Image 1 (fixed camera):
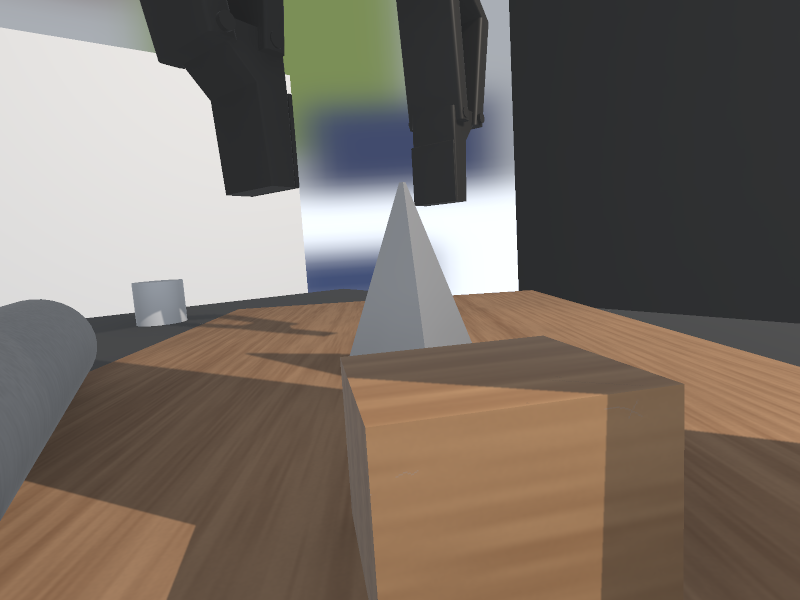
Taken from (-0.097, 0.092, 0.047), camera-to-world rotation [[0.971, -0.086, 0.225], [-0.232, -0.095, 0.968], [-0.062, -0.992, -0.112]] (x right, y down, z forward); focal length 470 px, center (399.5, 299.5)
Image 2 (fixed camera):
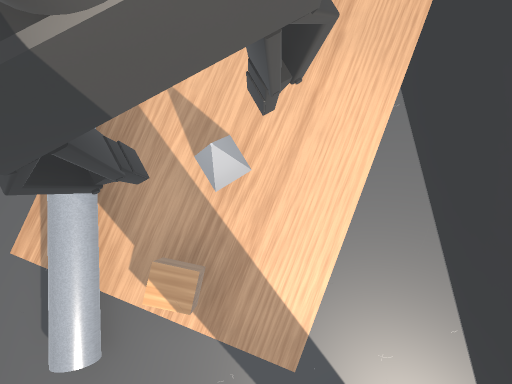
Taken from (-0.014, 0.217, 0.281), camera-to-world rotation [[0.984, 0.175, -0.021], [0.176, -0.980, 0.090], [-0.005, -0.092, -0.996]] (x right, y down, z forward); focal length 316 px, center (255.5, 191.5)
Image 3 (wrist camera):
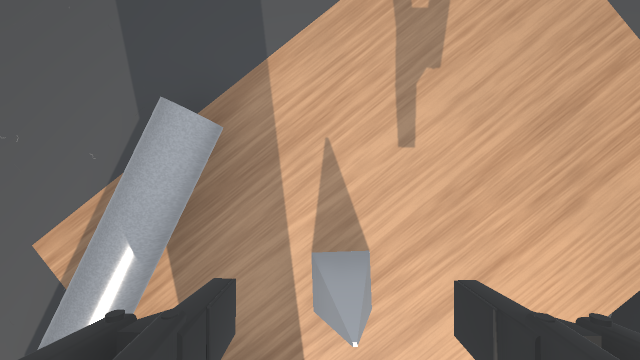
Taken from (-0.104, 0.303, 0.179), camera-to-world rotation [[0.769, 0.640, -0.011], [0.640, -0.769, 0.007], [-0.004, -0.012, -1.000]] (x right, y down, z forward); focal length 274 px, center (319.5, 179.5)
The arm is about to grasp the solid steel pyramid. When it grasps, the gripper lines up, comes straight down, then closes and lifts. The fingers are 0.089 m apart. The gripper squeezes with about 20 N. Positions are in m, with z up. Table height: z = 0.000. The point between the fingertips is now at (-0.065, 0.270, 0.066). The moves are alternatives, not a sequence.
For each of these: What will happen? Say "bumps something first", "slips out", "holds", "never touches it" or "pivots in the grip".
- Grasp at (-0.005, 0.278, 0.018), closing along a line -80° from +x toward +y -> never touches it
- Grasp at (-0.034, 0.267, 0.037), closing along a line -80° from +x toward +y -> slips out
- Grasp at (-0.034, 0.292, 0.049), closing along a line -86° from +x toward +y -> never touches it
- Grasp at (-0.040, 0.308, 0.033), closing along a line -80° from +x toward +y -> bumps something first
